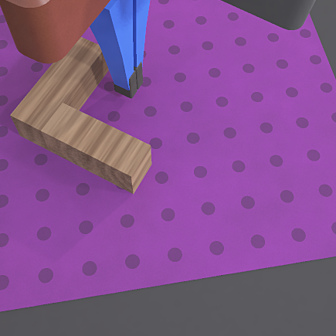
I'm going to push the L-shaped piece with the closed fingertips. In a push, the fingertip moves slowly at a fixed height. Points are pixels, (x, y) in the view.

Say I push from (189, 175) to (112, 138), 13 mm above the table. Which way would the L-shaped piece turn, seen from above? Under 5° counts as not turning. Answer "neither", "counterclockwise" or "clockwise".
neither
